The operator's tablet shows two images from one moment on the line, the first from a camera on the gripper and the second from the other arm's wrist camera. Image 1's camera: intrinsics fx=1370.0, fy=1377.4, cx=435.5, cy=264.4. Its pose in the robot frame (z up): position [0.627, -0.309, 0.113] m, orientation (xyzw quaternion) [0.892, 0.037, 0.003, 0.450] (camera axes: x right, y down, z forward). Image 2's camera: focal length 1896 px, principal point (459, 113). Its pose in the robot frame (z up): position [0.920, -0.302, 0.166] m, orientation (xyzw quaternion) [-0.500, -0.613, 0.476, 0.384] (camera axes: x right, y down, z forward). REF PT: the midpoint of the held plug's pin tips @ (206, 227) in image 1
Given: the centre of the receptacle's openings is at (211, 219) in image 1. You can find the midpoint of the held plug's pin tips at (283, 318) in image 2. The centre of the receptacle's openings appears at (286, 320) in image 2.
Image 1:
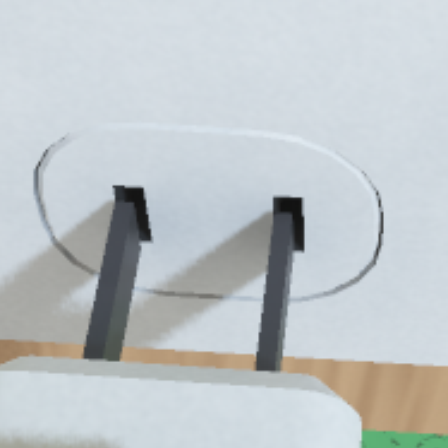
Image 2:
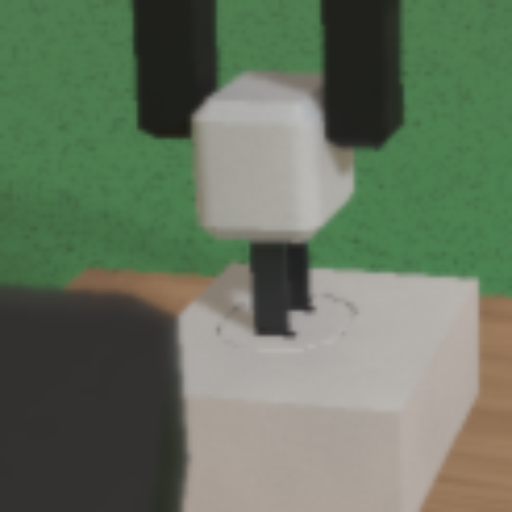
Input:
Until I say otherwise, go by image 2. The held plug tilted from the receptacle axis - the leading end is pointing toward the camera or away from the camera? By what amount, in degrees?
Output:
0°
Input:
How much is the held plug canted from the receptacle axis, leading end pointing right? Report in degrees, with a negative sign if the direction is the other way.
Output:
1
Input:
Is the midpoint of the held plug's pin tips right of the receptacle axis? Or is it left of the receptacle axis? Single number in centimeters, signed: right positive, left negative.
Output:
-0.06
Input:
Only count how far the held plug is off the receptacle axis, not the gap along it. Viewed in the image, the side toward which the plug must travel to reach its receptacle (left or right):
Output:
Right
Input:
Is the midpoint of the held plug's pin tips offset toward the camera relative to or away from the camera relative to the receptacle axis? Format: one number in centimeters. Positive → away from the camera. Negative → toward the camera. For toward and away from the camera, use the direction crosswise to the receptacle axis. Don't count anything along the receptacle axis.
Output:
0.06
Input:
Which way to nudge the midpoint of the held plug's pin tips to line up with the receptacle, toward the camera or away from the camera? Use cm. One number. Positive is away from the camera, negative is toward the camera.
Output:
-0.06
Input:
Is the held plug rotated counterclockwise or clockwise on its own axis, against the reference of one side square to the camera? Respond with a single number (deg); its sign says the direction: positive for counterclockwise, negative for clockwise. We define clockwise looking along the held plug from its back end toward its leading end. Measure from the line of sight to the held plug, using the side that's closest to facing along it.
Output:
-19
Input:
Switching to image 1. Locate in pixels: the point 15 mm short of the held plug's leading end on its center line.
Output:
(181, 386)
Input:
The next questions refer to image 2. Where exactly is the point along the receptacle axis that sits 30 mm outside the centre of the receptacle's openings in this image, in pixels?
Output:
(282, 159)
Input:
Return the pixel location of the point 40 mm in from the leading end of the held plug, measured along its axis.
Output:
(272, 101)
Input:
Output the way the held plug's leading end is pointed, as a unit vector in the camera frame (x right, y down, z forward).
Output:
[0.02, 0.97, 0.25]
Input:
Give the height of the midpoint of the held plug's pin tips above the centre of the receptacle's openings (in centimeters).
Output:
0.02 cm
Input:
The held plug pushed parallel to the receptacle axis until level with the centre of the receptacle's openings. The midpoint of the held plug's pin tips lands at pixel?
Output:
(283, 319)
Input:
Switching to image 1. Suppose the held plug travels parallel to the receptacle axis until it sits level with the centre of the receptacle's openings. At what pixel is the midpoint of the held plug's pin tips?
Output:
(207, 225)
